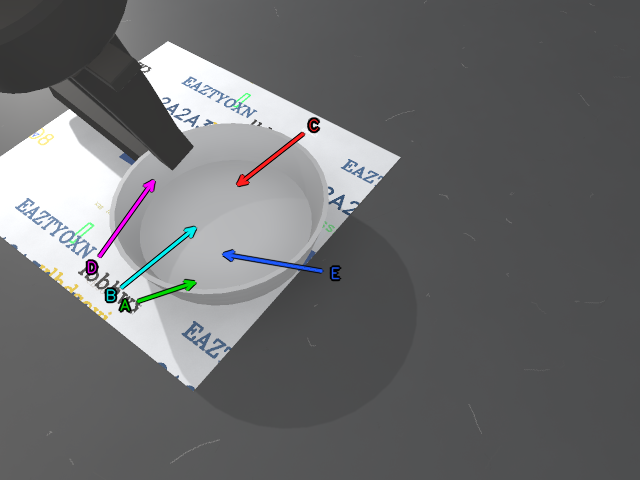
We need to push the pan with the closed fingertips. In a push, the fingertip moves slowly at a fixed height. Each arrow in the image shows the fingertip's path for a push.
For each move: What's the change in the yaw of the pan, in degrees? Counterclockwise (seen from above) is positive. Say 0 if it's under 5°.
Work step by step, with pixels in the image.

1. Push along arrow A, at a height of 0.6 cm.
Center of mass: [214, 209]
Path: [138, 301] to [193, 282]
Looking along the push, its line passes 5.4 cm right of the center of mass.
Pushing on the right turns it counterclockwise.
Answer: 14
